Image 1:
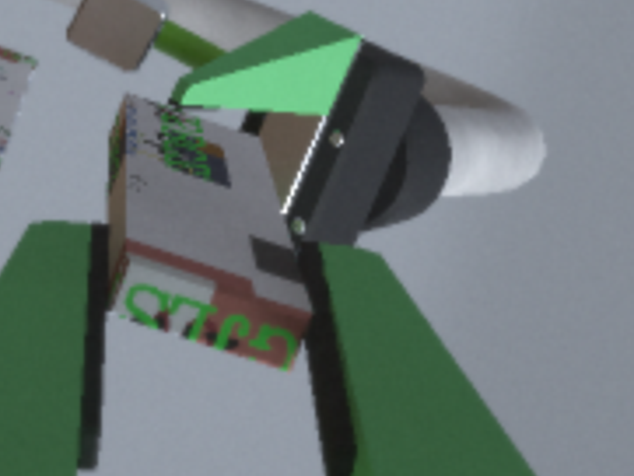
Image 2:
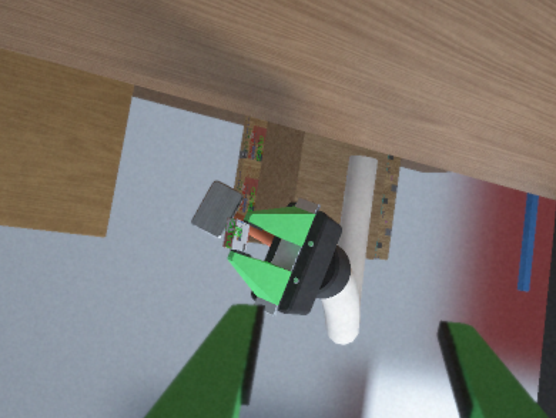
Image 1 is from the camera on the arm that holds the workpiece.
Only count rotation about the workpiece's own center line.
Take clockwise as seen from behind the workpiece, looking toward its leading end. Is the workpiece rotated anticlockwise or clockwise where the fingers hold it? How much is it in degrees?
Clockwise, 14°
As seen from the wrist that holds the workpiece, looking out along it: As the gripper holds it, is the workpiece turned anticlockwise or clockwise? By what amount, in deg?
Clockwise, 14°
